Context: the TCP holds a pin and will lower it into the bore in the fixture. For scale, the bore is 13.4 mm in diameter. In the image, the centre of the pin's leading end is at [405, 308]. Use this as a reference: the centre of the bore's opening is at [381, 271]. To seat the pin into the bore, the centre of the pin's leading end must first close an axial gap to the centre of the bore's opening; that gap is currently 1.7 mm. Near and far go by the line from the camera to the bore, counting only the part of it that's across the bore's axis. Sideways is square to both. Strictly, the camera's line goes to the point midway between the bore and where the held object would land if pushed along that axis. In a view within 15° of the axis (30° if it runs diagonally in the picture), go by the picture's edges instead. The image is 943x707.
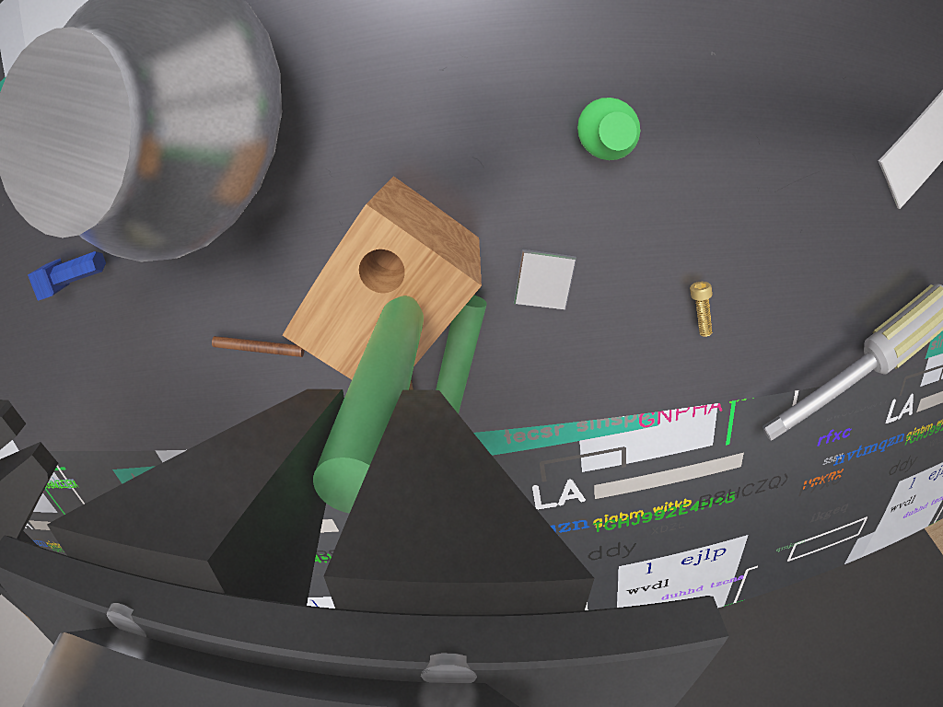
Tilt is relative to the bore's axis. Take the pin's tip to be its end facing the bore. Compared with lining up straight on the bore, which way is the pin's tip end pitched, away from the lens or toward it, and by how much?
Away from the lens, 3°

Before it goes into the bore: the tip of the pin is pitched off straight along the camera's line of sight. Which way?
Away from the lens

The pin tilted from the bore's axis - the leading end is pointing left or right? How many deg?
Right, 1 deg
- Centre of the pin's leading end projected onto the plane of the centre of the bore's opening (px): [406, 306]
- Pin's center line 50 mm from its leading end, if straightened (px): [376, 411]
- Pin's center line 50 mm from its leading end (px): [375, 401]
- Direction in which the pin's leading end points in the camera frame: [0.00, -0.45, 0.89]

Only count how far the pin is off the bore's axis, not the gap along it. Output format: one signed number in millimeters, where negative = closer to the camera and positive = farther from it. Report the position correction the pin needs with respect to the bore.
-7.5

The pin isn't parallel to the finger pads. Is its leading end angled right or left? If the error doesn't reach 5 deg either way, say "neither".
neither
